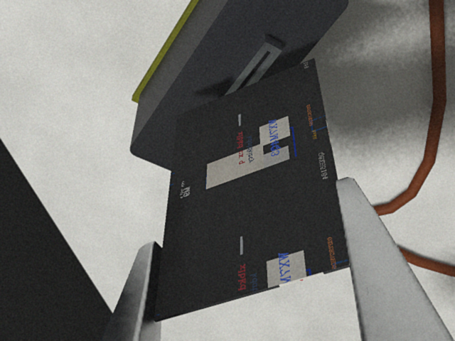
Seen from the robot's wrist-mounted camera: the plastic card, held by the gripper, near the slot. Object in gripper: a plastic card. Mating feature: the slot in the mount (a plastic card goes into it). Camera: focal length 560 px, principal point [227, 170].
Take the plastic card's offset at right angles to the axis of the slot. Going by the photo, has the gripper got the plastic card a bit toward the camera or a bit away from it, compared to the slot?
A bit toward the camera, 13.9 mm.
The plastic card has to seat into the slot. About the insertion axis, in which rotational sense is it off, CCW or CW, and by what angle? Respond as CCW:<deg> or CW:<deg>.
CW:31
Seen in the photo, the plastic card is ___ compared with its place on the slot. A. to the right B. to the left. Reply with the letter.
A
